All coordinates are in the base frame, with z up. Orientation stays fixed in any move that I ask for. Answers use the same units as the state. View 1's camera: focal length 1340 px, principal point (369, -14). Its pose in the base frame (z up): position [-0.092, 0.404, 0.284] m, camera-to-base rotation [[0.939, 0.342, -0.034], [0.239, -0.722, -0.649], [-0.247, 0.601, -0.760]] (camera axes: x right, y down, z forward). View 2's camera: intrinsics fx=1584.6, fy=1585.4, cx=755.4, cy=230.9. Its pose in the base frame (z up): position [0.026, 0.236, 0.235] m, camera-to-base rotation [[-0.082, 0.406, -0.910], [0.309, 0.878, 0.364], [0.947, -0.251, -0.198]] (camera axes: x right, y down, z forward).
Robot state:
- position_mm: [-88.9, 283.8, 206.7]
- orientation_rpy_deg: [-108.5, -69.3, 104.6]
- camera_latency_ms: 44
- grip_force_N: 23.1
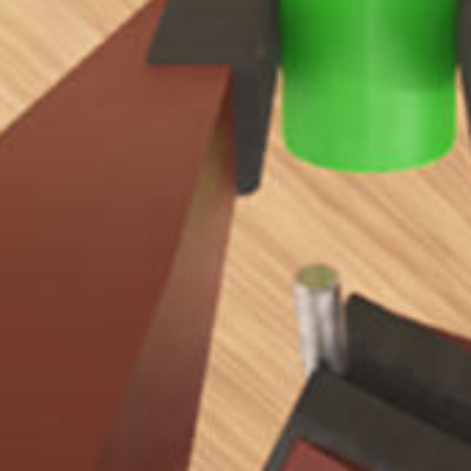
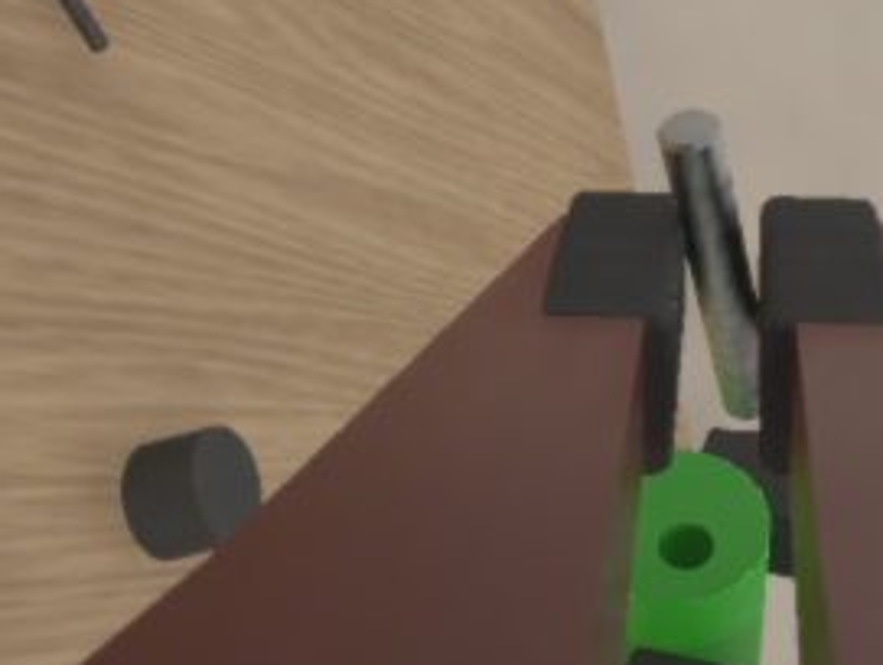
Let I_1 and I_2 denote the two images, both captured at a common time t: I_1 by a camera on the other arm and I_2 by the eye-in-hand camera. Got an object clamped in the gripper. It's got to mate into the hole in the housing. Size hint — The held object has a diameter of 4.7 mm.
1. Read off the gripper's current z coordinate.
206.7
